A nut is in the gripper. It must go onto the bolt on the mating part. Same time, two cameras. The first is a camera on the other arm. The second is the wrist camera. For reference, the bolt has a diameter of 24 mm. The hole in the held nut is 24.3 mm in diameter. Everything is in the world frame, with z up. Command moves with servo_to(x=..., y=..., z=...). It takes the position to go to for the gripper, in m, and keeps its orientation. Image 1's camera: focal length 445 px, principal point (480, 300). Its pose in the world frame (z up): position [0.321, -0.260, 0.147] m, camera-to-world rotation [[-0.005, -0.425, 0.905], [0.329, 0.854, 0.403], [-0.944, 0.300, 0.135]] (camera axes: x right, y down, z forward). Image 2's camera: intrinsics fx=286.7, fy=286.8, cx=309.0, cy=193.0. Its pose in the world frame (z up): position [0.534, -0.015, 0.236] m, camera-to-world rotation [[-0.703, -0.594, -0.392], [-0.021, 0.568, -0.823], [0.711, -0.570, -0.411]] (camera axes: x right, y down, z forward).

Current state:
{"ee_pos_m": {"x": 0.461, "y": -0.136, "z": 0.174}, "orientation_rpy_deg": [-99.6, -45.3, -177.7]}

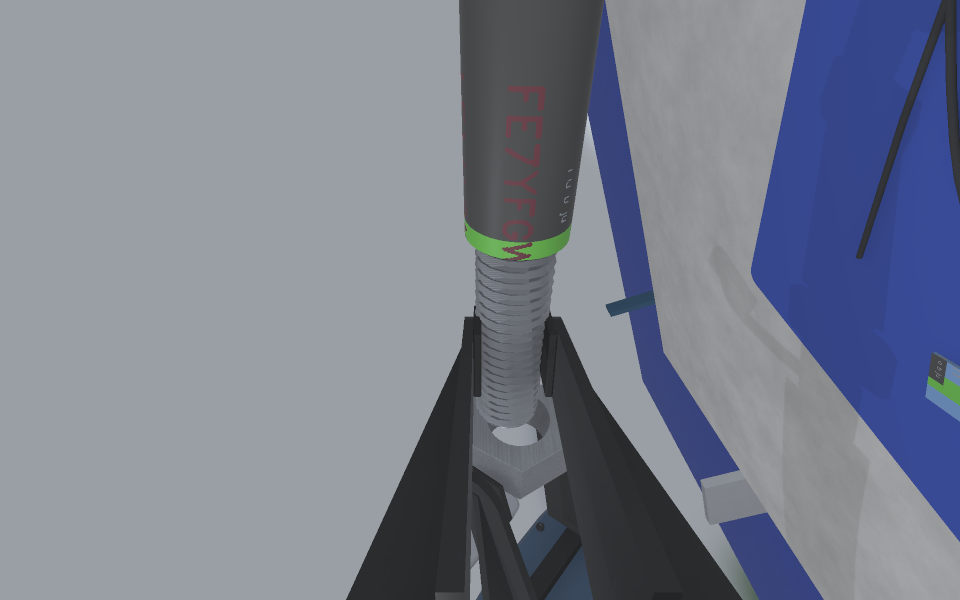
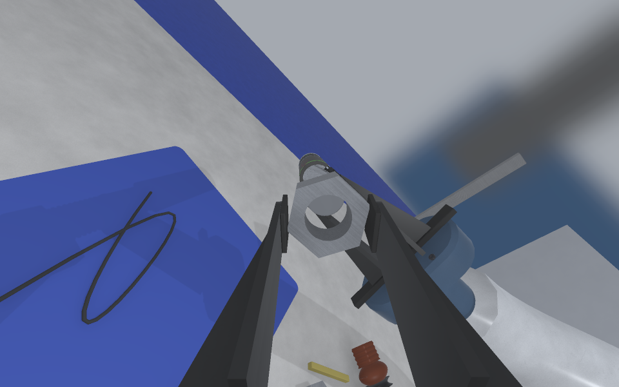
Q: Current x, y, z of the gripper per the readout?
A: {"x": 0.461, "y": -0.136, "z": 0.174}
